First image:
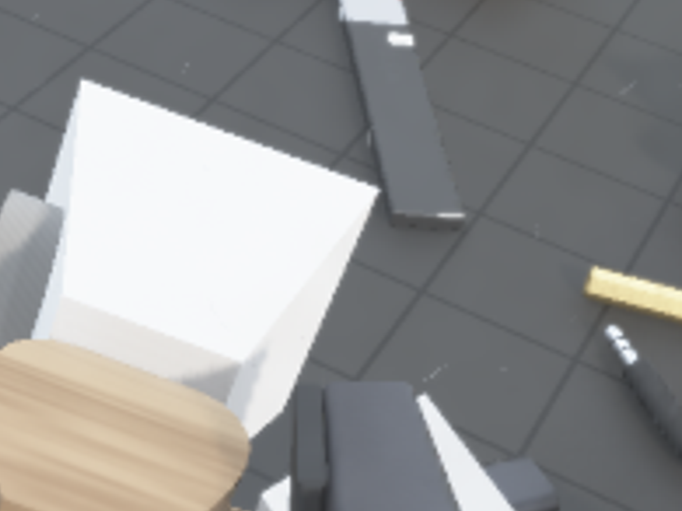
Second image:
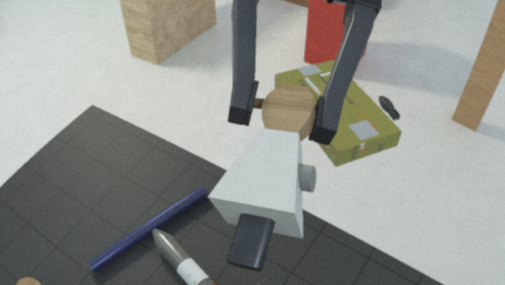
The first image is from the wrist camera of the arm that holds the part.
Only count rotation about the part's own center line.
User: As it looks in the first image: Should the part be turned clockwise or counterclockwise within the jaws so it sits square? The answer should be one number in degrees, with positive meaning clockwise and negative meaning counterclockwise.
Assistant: -20

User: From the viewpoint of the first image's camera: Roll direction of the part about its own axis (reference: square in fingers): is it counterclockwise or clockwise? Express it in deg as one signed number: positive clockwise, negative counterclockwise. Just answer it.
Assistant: 20
